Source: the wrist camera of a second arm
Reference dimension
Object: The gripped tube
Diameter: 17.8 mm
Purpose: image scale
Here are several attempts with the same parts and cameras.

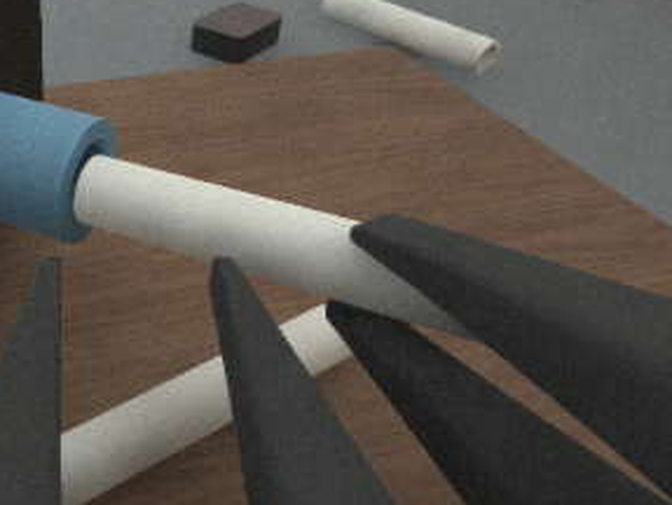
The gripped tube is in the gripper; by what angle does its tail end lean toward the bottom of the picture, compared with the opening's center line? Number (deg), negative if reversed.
-0.8
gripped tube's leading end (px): [91, 189]

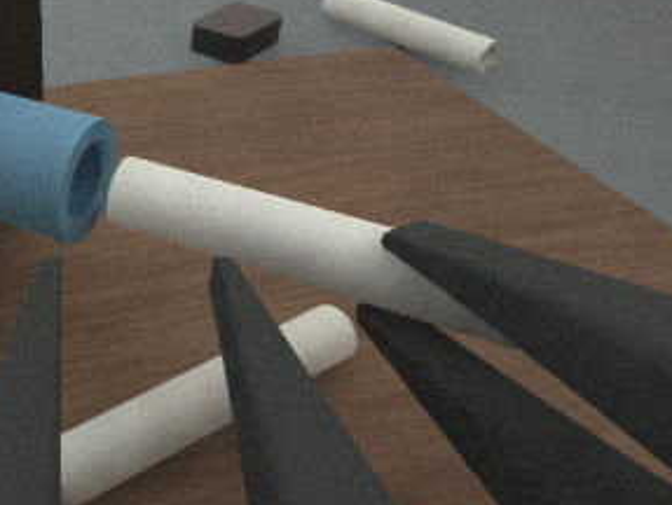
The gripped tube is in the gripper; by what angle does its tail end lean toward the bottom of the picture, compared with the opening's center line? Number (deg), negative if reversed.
0.1
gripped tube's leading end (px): [121, 190]

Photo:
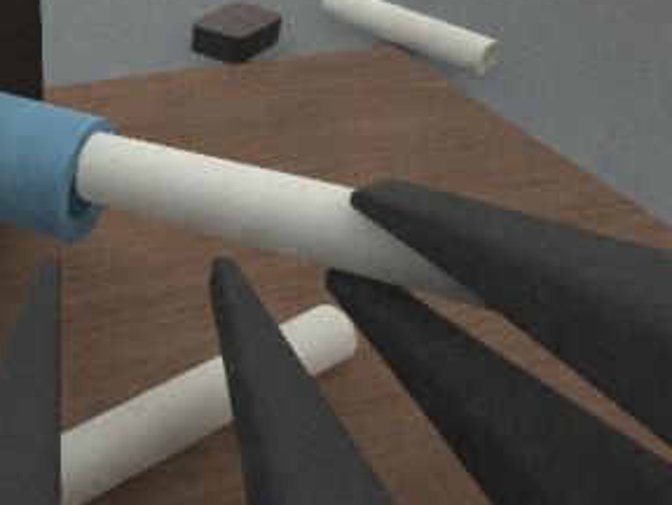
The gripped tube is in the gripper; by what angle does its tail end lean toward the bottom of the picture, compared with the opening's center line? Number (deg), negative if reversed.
-1.6
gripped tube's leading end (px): [93, 166]
